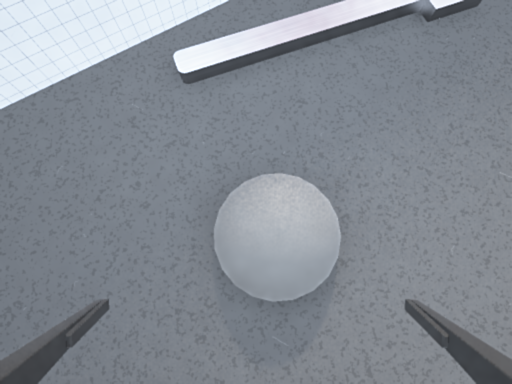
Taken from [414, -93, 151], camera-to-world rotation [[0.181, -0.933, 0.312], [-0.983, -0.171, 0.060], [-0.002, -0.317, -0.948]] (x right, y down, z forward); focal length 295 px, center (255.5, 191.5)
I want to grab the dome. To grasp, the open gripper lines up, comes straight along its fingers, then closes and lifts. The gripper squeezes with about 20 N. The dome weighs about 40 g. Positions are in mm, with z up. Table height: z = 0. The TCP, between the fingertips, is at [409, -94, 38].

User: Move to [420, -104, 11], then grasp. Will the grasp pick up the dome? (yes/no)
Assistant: no

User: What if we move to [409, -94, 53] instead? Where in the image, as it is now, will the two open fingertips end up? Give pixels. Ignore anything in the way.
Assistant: [88, 305] and [425, 305]

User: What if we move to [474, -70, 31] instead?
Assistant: [114, 142] and [345, 142]

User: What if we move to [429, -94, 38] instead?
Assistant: [126, 249] and [405, 249]
